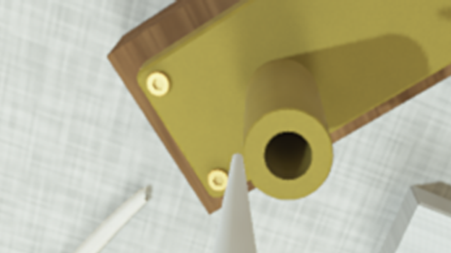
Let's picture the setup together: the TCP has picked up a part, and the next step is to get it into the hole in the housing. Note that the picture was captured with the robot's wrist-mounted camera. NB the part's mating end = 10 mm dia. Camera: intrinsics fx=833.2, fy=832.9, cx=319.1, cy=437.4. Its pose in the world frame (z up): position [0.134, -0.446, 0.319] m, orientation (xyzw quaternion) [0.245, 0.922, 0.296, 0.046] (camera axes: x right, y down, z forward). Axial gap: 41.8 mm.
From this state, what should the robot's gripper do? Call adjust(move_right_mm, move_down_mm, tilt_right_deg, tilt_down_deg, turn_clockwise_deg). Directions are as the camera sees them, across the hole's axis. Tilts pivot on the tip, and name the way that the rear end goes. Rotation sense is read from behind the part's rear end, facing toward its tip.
adjust(10.8, 11.7, 0, -9, 0)
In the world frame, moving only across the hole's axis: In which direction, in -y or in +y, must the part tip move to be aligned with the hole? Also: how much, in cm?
+y, 1.54 cm
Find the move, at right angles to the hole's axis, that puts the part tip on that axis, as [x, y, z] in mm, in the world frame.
[-3.8, 15.4, 0.0]
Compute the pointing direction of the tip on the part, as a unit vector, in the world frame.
[-0.08, -0.14, -0.99]
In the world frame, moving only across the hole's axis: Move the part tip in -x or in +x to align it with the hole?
-x
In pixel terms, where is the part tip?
[237, 158]
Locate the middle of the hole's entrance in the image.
[288, 156]
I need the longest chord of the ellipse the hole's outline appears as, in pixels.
49 px
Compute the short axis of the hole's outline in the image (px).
48 px
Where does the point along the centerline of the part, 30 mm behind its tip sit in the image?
[235, 239]
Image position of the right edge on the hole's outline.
[312, 155]
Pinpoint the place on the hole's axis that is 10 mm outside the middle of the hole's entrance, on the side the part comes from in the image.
[289, 168]
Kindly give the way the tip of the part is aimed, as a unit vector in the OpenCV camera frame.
[-0.06, -0.70, 0.72]
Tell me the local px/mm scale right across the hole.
4.1
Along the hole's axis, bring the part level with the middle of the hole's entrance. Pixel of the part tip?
[241, 106]
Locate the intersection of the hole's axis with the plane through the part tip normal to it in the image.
[294, 215]
